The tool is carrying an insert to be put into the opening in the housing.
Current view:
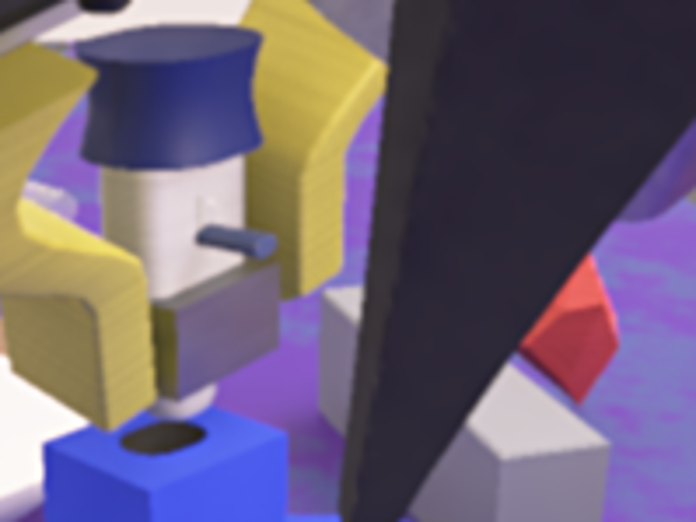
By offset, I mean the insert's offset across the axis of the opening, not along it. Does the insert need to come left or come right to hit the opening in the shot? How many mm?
Left, 1.8 mm
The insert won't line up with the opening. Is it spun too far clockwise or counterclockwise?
It's spun 10° too far counterclockwise.
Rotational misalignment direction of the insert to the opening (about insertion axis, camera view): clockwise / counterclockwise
counterclockwise
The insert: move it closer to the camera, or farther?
Closer
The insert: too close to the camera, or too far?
Too far
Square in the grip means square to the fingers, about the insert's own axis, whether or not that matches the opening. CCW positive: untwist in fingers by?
-9°
